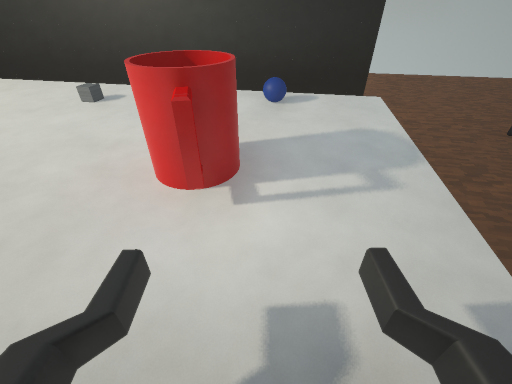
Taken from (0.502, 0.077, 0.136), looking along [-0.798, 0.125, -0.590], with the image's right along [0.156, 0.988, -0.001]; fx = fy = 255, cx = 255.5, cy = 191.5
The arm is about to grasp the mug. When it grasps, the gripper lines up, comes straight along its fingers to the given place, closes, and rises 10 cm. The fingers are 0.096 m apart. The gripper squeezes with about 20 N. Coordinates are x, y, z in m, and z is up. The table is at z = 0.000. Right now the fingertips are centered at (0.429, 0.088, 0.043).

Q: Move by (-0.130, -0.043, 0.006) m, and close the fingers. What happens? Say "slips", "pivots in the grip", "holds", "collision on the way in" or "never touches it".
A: holds

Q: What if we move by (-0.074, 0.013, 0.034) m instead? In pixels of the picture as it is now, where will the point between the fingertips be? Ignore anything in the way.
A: (257, 124)

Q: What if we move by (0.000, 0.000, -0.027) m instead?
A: (255, 296)

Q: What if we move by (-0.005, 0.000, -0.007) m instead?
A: (254, 262)

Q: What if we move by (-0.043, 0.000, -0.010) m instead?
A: (244, 215)

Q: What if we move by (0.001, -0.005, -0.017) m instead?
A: (245, 289)
